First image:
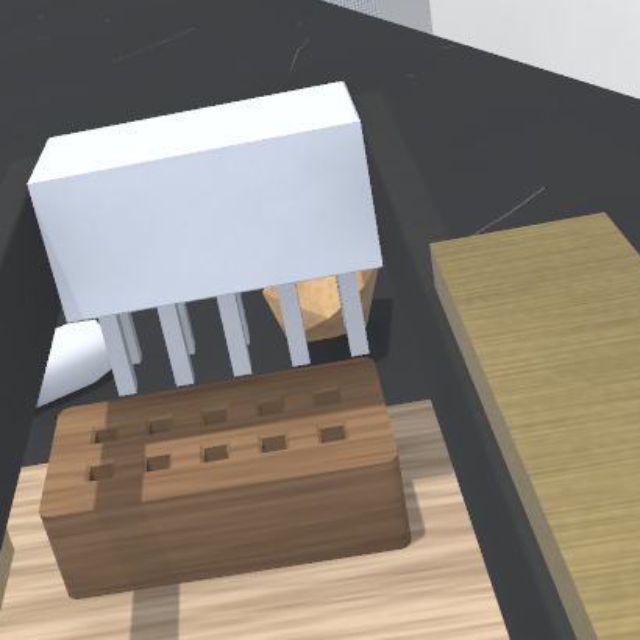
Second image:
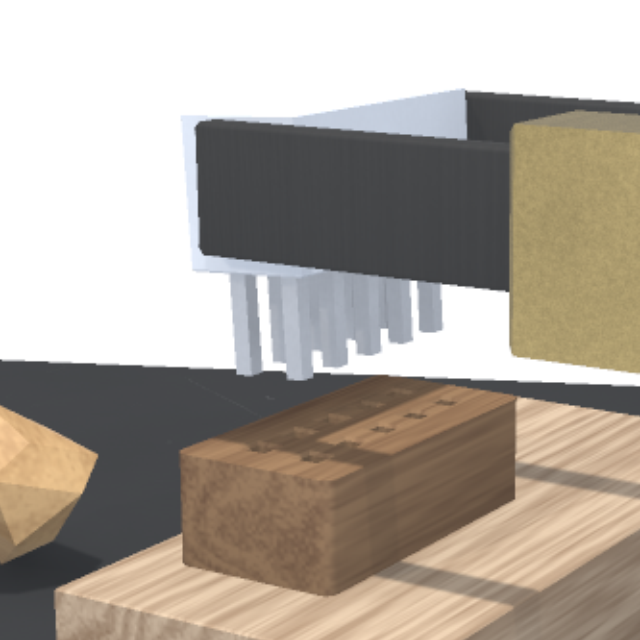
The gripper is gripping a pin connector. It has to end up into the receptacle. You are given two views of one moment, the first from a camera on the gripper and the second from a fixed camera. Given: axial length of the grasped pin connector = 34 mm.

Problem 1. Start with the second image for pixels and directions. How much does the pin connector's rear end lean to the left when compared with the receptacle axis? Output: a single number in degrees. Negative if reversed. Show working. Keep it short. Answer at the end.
Bottom at (344, 351)
30 mm back along its center line: (331, 128)
If it were straight, that would be at (342, 129)
The difference has a component of 11.3 px to the left
At about 7.63 px/mm, that's 11.3 / 7.63 = 1.5 mm
Its rear end leans asin(1.5 / 30) = 3° that way, so its bottom points to the right
Answer: 3

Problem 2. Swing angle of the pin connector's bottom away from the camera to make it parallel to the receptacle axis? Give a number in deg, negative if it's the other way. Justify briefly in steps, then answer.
If it were straight, the pin connector would be seen about 76° from end-on
It's seen about 78° from end-on
Its rear end leans 78 - 76 = 2° further from the camera, so its bottom points nearer to the camera
Answer: 2

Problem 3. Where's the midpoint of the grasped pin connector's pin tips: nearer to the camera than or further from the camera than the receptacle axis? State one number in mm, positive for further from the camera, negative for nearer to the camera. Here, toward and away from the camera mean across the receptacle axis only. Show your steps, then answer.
The second image: bottom at (344, 351), receptacle at (357, 422)
The first image: bottom at (242, 355), receptacle at (214, 432)
Let g be the gap along the axis, d the offset away from the second image's camera, and s the offset to the right in the second image
s ≈ -1.7 mm
In the second image it looks 9.7 mm out along the axis: 0.96 g + 0.27 d = 9.7
In the first image it looks 6.3 mm across the axis (right is positive): 0.9 d + 0.43 s = 6.3
Solving: g = 7.9 mm, d = 7.8 mm
Answer: 7.8
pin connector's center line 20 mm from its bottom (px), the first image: (214, 226)
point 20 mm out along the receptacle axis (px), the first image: (184, 311)
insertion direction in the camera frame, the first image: [0.20, 0.88, 0.43]
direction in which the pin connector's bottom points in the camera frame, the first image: [0.20, 0.91, 0.37]
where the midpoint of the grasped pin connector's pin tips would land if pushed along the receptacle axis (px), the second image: (344, 407)
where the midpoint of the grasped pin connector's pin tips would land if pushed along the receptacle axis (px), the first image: (252, 400)
